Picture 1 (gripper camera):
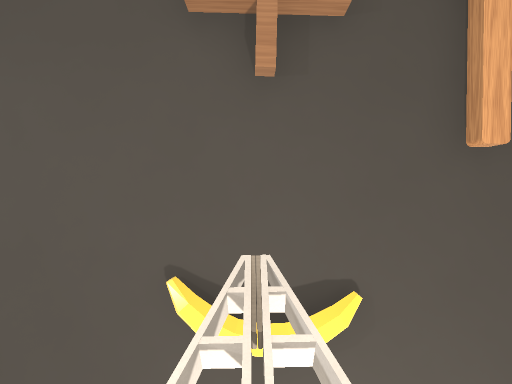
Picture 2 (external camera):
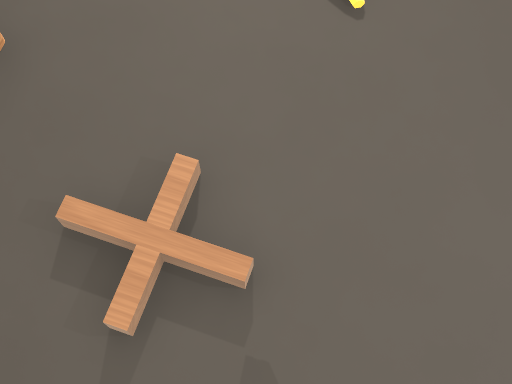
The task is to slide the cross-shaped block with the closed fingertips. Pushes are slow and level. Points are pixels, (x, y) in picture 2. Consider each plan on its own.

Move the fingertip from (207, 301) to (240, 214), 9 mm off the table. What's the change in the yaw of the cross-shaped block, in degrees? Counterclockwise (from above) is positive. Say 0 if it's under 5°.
43

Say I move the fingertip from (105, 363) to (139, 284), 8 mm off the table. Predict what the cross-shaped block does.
It slides along with almost no turn.
